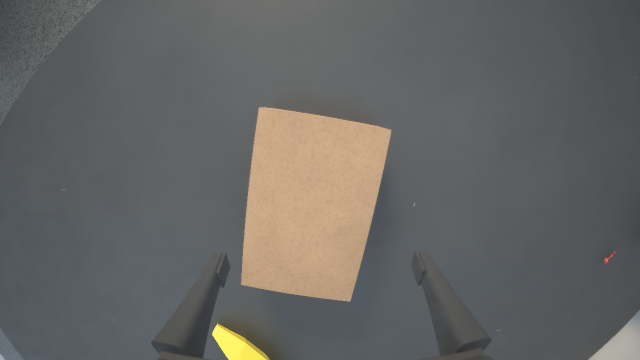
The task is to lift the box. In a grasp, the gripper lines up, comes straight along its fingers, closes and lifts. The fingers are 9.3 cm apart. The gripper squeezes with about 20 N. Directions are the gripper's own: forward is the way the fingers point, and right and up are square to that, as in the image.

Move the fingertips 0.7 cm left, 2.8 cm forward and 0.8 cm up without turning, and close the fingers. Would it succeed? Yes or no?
Yes
